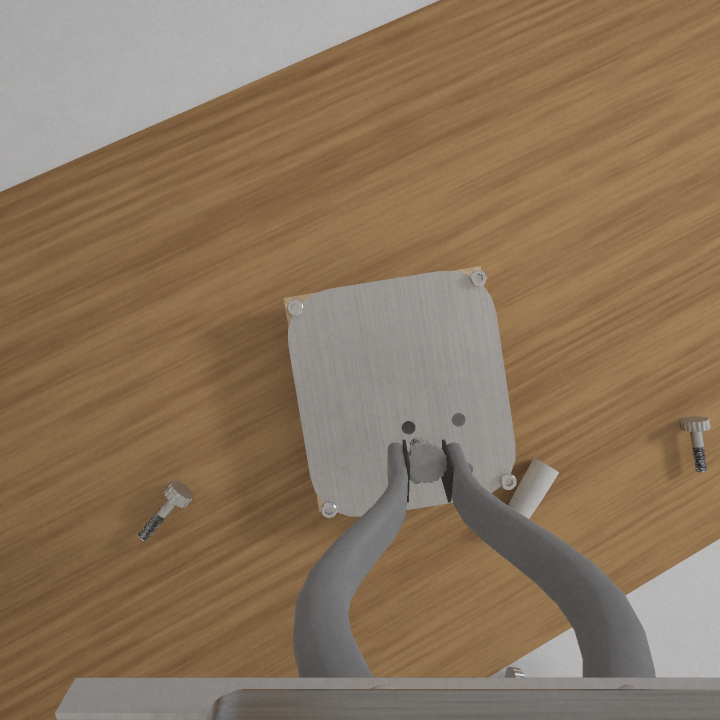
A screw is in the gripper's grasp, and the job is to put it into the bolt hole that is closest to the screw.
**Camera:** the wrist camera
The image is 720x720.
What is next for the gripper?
It's lined up and straight, so push it straight in.
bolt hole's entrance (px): (408, 427)
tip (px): (417, 443)
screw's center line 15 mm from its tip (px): (422, 454)
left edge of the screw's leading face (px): (410, 443)
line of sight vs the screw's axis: 15°
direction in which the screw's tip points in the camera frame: [0.00, -0.05, 1.00]
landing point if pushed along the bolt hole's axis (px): (408, 427)
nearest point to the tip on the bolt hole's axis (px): (417, 443)
